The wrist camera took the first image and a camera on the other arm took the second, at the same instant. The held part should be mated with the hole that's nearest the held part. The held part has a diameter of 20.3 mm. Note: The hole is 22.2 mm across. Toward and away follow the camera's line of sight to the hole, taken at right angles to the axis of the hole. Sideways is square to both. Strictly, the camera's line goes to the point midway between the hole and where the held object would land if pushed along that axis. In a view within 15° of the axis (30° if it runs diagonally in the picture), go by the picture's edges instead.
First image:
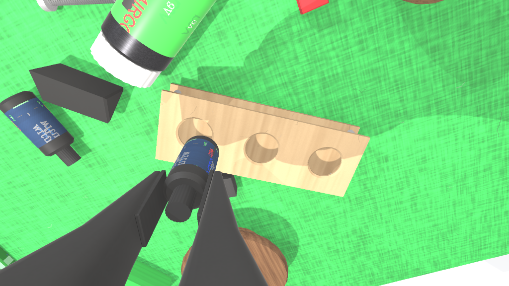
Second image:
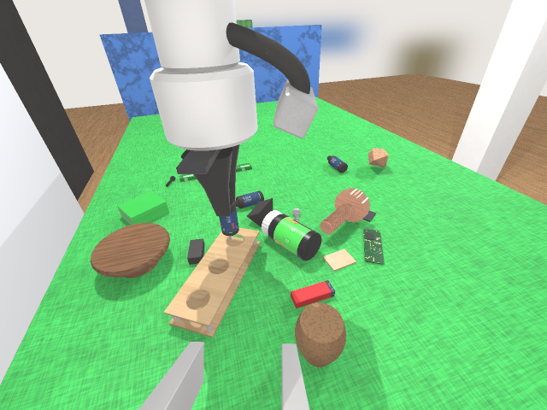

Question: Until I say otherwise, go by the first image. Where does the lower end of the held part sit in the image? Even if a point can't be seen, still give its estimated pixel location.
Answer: [202, 150]
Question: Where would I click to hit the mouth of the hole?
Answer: [194, 135]
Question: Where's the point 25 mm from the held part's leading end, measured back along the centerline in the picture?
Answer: [193, 172]
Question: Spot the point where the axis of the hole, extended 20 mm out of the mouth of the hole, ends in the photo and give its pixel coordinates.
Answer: [187, 148]
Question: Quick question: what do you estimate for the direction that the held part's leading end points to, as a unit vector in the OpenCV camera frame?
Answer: [-0.01, -0.42, 0.91]
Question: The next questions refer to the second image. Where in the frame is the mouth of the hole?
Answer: [234, 239]
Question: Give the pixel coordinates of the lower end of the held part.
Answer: [230, 231]
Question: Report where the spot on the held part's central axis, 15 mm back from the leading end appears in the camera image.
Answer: [229, 221]
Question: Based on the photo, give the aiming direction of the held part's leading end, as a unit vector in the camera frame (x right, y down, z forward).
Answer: [0.04, 0.82, 0.57]
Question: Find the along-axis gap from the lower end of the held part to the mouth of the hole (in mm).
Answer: 20.2
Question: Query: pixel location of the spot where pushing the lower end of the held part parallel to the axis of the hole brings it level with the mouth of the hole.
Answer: [232, 244]
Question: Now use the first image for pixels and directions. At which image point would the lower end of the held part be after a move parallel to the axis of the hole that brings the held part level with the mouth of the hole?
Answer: [207, 136]
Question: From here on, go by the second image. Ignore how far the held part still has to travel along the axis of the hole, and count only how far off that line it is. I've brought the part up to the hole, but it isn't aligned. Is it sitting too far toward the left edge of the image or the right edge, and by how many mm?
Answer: The left edge, 3.1 mm
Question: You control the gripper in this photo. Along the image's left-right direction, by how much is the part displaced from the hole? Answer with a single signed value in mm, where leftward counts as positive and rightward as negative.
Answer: +3.1 mm
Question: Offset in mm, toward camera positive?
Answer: 7.6 mm
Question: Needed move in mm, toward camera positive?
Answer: -7.6 mm
